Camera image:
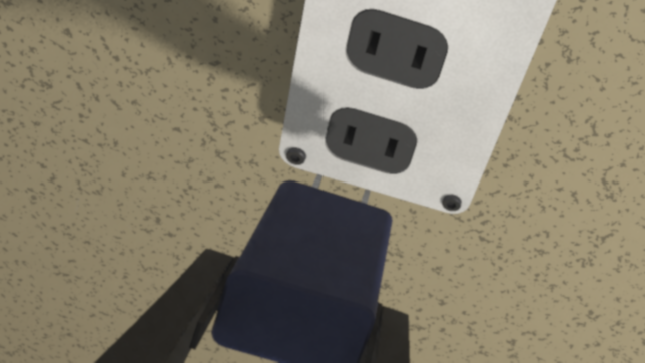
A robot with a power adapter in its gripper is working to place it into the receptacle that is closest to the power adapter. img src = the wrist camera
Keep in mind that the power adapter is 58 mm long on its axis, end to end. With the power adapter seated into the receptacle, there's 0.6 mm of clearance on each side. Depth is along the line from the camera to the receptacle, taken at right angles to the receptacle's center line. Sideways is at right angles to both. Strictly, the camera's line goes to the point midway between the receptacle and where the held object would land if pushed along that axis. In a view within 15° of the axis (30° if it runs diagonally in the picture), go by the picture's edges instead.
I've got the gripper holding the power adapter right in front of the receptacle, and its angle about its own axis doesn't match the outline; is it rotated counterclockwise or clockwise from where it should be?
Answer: It's rotated 3° clockwise from where it should be.
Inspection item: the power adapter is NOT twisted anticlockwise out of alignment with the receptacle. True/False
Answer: True
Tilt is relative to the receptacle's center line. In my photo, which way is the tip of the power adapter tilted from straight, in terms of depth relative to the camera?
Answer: Away from the camera
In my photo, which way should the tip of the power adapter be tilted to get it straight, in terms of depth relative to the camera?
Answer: Toward the camera
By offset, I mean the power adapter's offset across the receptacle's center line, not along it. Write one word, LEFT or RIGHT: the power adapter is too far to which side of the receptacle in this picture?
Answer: LEFT
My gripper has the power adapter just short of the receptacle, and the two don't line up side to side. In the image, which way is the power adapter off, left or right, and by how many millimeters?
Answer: Left, 2.8 mm
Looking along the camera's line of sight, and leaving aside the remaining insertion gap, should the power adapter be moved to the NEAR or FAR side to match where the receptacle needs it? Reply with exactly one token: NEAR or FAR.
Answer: FAR
